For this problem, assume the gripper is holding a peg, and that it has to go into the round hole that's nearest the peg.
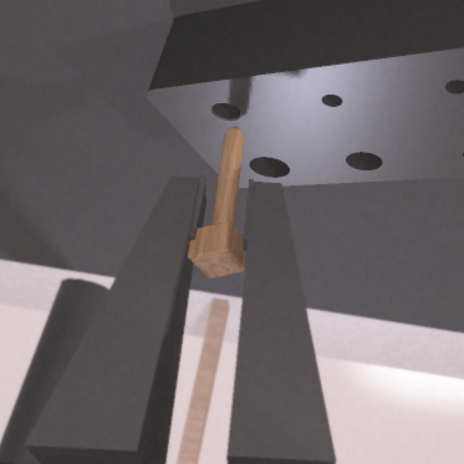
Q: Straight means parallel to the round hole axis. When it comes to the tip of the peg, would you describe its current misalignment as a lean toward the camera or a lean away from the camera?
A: Away

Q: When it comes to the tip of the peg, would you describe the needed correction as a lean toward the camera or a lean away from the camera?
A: Toward

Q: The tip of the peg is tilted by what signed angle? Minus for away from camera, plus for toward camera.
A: -11.8°

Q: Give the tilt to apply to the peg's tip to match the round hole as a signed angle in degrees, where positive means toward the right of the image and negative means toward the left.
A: +4.3°

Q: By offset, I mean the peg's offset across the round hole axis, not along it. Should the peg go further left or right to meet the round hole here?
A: left

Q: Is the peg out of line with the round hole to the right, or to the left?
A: right

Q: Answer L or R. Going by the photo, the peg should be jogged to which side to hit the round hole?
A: L

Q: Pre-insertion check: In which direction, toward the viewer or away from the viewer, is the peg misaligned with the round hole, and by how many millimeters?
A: Away from the viewer, 2.8 mm
